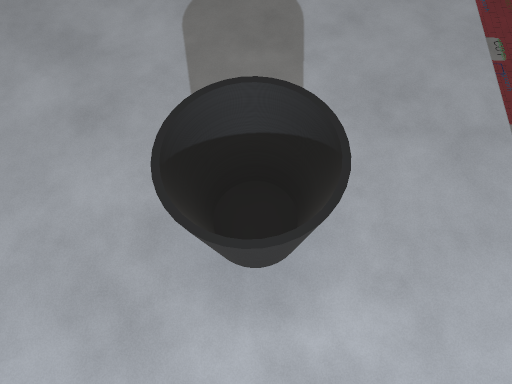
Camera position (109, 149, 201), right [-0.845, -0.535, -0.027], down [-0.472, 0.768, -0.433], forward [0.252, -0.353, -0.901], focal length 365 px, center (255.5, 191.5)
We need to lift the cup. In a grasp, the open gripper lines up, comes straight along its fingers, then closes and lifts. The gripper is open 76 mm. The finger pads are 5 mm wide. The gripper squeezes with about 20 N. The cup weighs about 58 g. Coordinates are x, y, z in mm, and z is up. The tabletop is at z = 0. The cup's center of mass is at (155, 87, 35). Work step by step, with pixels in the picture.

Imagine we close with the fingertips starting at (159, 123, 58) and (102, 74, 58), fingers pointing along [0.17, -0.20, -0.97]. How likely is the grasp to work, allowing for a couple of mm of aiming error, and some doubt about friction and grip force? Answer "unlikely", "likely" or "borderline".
Open fingertips: (195, 236) and (374, 210)
Their height above the table: 58 mm
Way in: a finger hits the cup at (185, 227).
Answer: unlikely
